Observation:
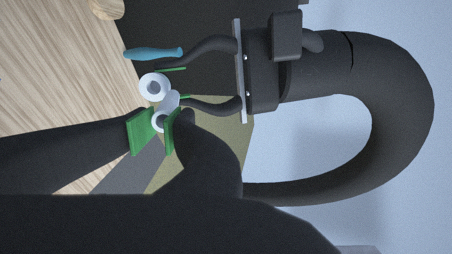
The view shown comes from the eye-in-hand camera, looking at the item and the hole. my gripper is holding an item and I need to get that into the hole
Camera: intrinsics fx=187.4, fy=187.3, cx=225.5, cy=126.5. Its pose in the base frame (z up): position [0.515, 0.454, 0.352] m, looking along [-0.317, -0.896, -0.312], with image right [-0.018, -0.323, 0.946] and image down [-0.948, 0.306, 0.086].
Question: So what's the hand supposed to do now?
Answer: Tilt the item's rear end 5° to the left, pivoting on its leading end. Move the item 16.1 mm to the left and 7.6 mm toward the top of the picture. Then slide it straight in.
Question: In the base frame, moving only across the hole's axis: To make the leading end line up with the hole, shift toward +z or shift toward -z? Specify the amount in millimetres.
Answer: 14.4 mm -z
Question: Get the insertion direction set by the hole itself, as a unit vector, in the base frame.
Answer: [0.00, -0.90, -0.43]
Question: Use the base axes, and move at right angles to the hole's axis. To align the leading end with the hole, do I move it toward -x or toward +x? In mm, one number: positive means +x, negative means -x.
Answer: 7.9
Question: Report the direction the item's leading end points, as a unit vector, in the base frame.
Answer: [0.00, -0.86, -0.51]
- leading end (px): [173, 96]
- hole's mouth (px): [153, 87]
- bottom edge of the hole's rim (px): [154, 94]
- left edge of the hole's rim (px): [146, 87]
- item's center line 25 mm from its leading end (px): [171, 101]
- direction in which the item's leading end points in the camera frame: [-0.21, -0.31, 0.93]
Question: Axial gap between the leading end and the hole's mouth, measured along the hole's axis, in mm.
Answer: Can't tell exactly at this size: roughly 0 to 8 mm. A closer look would help.
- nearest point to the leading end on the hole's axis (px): [153, 87]
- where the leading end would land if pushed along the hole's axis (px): [173, 95]
